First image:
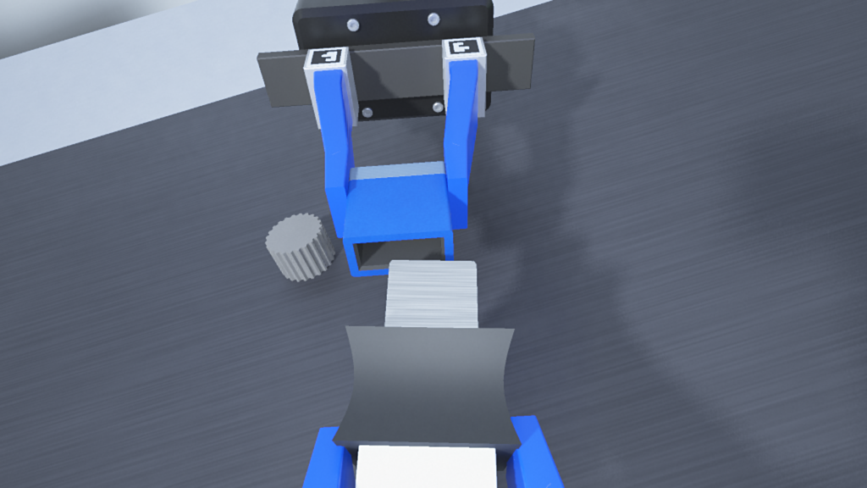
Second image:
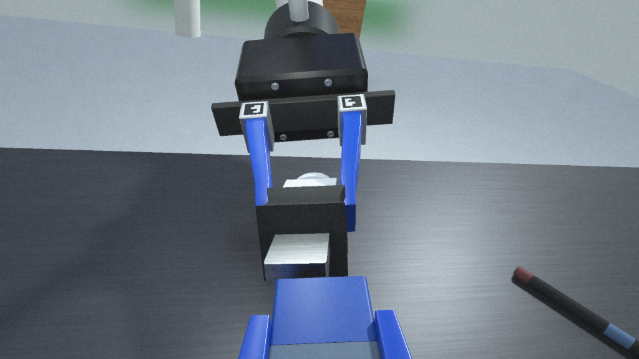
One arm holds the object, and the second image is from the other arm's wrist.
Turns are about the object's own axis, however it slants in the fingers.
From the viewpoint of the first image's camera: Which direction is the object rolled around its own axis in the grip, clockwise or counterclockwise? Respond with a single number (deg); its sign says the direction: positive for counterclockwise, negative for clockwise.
1
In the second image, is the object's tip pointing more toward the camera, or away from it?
toward
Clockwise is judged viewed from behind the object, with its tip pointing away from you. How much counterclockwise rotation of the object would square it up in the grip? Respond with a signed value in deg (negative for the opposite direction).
-1
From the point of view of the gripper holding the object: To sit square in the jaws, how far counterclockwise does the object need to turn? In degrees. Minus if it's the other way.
-1
